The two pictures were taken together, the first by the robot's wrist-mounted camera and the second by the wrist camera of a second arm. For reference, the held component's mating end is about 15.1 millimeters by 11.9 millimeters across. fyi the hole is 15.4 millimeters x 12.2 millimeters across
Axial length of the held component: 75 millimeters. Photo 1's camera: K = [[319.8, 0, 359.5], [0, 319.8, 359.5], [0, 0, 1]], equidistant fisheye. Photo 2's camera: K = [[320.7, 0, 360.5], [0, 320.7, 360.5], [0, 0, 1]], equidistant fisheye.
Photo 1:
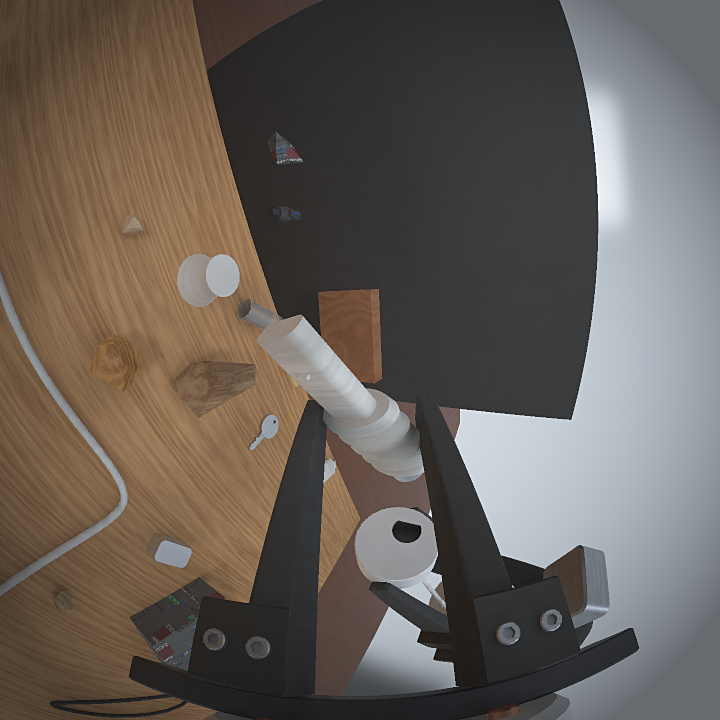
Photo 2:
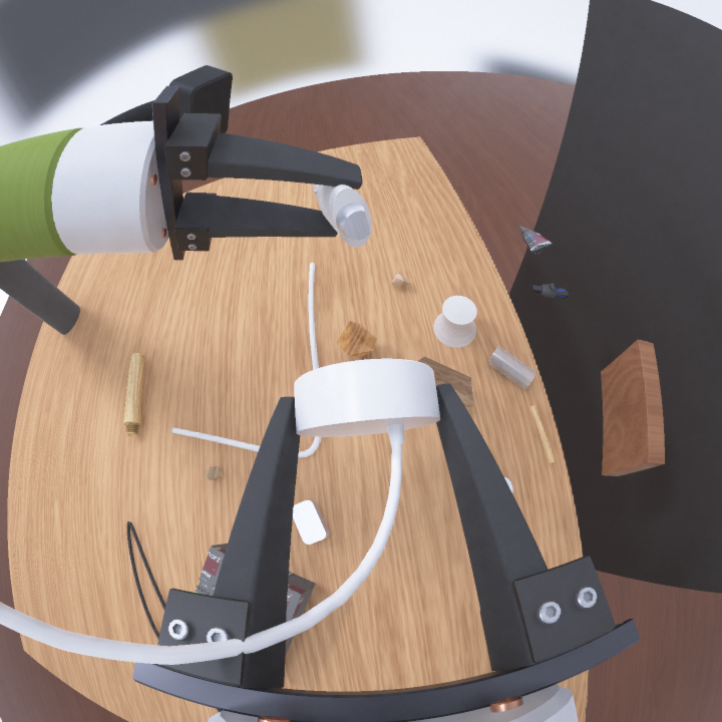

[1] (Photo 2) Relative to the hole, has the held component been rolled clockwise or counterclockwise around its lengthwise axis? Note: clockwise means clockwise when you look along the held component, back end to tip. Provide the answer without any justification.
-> clockwise
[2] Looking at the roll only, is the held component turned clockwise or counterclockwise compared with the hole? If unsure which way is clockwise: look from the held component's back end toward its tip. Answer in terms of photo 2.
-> clockwise
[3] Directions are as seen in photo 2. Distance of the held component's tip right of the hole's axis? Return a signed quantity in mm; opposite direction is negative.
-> -4
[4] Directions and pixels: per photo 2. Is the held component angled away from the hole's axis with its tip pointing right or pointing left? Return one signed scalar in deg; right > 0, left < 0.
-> 17
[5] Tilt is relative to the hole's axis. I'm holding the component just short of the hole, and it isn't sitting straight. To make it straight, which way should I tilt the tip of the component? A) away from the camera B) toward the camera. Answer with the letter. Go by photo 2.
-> A
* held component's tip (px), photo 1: (410, 466)
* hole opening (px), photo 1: (406, 530)
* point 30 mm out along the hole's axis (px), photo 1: (409, 502)
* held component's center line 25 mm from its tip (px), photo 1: (378, 434)
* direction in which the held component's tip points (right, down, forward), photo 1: [0.53, 0.65, 0.54]
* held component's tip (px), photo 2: (359, 225)
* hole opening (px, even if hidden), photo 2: (389, 376)
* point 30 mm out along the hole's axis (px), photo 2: (379, 294)
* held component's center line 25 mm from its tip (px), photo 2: (341, 208)
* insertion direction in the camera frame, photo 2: [0.09, 0.95, -0.31]
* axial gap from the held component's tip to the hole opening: 64 mm
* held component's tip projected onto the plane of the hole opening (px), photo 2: (377, 377)
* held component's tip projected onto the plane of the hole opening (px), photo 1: (404, 536)
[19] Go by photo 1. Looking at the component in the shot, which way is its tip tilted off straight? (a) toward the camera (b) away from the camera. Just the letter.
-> b
